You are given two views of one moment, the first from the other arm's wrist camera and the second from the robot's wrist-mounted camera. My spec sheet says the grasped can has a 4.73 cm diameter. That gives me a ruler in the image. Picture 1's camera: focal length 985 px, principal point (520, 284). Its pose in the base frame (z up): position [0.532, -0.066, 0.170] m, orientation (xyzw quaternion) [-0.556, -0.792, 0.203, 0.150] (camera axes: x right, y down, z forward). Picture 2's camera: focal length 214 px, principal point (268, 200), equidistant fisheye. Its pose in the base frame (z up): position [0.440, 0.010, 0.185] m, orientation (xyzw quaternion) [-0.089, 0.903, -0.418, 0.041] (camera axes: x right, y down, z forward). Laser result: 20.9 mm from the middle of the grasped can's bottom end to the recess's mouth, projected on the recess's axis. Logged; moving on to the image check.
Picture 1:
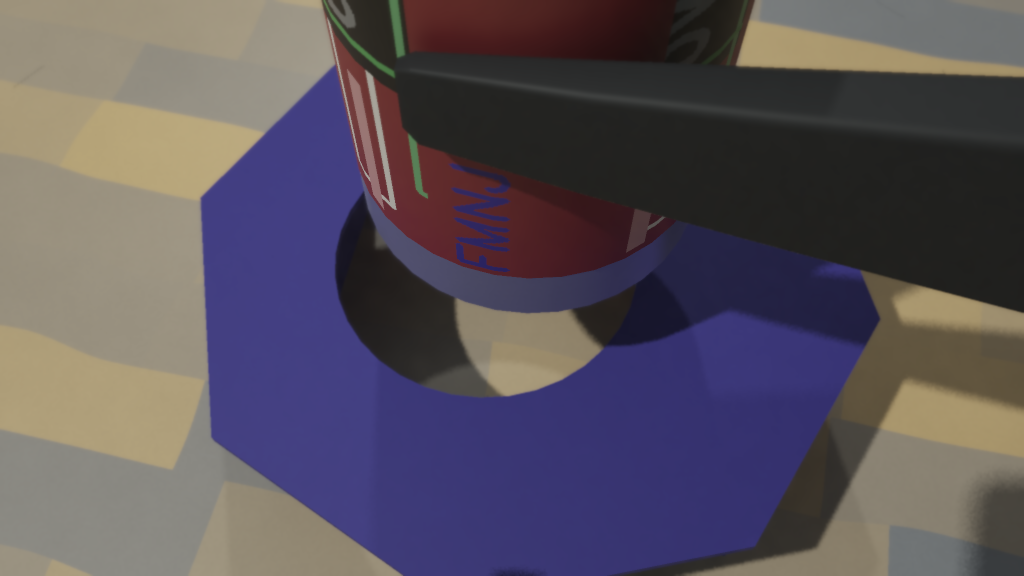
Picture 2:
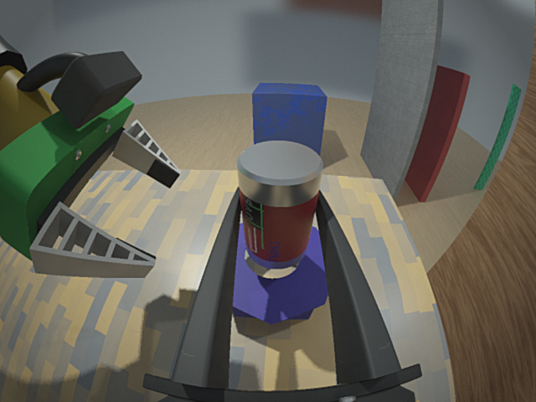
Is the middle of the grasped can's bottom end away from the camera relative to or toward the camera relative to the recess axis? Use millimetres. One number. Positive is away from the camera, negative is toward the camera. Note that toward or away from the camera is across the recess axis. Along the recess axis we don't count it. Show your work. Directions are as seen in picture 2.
Picture 2: bottom at (276, 244), recess at (272, 253)
Picture 1: bottom at (530, 173), recess at (486, 257)
Let g be the gap along the axis, d the offset away from picture 2's camera, and s the offset to the right in picture 2
s ≈ 2.8 mm
In picture 2 it looks 7.1 mm out along the axis: 0.58 g + 0.81 d - 0.01 s = 7.1
In picture 1 it looks 6.7 mm across the axis (right is positive): -0.97 d + 0.24 s = 6.7
Solving: g = 21.0 mm, d = -6.2 mm
Answer: -6.2
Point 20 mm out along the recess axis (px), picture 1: (484, 185)
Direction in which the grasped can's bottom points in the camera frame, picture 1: [-0.01, 0.49, 0.87]
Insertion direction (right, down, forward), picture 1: [-0.01, 0.49, 0.87]
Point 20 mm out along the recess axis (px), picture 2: (273, 239)
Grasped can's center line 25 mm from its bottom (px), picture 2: (277, 222)
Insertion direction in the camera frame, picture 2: [0.00, 0.76, 0.65]
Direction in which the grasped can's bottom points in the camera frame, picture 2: [0.00, 0.76, 0.65]
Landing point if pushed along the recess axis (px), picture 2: (275, 259)
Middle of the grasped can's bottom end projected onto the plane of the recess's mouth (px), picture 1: (527, 249)
